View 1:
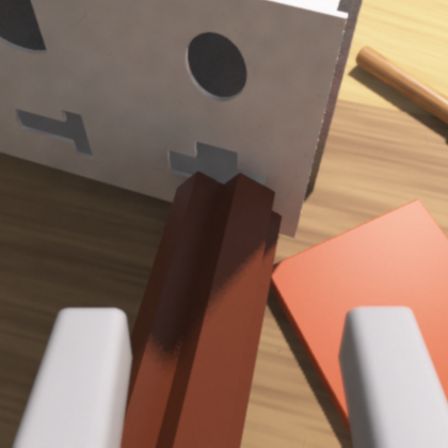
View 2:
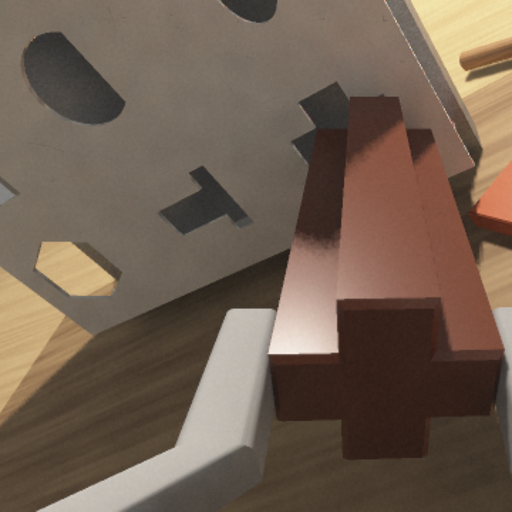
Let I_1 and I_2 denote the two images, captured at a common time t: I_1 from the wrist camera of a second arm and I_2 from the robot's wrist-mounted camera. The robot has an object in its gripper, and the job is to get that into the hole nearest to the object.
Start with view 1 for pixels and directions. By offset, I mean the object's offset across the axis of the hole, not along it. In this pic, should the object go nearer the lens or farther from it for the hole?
Nearer
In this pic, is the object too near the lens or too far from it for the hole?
Too far
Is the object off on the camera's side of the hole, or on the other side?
the other side
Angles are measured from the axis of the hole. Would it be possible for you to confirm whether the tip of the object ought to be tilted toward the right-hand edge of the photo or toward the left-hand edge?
It ought to be tilted toward the right-hand edge.
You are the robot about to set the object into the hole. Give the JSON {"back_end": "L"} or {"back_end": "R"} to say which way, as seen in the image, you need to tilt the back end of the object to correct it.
{"back_end": "L"}
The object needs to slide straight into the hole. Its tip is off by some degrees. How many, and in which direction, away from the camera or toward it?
5 degrees, away from the camera.
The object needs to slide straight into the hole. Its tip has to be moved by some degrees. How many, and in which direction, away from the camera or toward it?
5 degrees, toward the camera.
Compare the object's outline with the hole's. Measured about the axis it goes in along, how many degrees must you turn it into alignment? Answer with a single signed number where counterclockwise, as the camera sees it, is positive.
+30 degrees
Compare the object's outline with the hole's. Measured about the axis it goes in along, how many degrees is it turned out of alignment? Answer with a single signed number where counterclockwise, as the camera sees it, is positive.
-30 degrees
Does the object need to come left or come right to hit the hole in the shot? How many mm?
Left, 9 mm
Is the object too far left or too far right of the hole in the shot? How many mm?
Right, 9 mm
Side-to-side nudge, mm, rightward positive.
-9 mm
